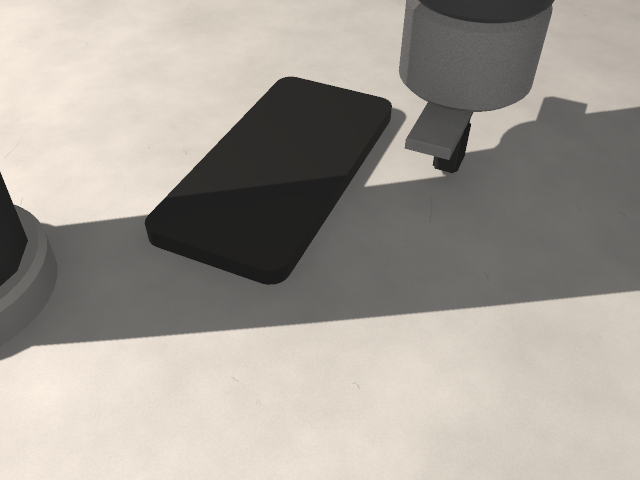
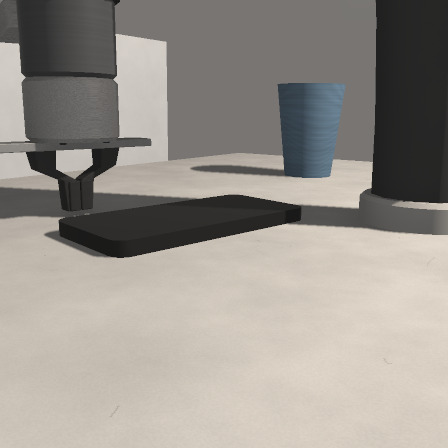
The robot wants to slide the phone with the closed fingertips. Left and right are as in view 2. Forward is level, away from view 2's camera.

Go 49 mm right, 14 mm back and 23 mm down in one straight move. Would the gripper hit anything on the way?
Yes
